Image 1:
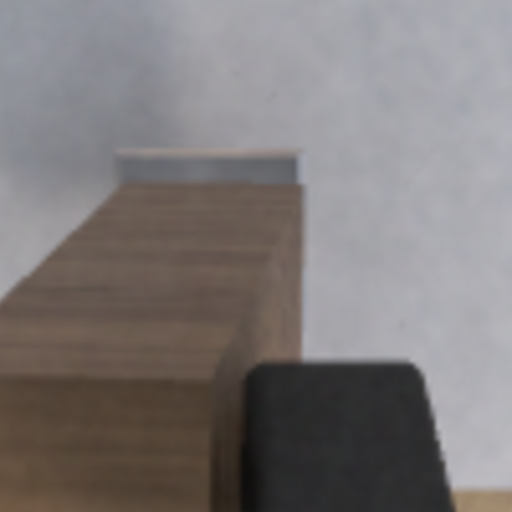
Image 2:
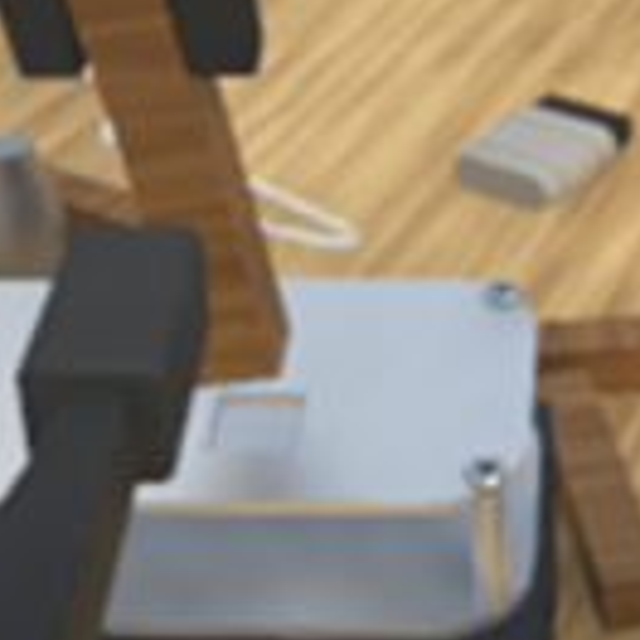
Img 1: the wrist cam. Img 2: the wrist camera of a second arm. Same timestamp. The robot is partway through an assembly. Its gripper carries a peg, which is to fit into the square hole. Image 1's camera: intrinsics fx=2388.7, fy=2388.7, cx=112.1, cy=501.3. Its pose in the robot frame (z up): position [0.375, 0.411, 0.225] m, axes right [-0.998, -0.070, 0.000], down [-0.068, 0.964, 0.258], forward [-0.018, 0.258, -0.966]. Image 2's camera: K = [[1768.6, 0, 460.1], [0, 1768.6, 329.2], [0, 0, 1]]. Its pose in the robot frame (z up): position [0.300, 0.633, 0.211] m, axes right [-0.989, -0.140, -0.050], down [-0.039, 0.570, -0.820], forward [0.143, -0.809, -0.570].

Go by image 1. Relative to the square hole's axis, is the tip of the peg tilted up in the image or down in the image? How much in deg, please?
0 degrees
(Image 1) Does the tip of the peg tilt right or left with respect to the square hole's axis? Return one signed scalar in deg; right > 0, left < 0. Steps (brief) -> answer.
Tip at [214, 271]
50 mm back along its center line: [110, 443]
If it were straight, that would be at [258, 447]
The difference has a component of 147.5 px left
At about 21.38 px/mm, that's 147.5 / 21.38 = 6.9 mm
Its tail end leans asin(6.9 / 50) = 8° that way, so its tip points right
Answer: 8
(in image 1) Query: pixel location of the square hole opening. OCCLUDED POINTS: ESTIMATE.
[208, 245]
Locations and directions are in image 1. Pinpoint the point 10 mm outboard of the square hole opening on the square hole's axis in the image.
[214, 268]
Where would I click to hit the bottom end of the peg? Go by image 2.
[245, 358]
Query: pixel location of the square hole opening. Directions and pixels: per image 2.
[255, 421]
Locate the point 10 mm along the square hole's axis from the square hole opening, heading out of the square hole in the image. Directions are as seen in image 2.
[247, 366]
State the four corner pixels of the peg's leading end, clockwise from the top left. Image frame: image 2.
[213, 339], [292, 329], [279, 378], [197, 388]
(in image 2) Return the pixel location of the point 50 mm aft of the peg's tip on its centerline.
[145, 40]
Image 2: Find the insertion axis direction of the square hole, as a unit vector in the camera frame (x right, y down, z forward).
[0.05, 0.82, 0.57]
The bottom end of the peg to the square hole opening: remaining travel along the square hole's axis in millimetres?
11.3 mm
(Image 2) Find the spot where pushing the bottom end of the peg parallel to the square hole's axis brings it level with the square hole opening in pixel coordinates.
[254, 421]
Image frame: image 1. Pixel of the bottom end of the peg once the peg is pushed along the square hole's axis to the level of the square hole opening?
[207, 245]
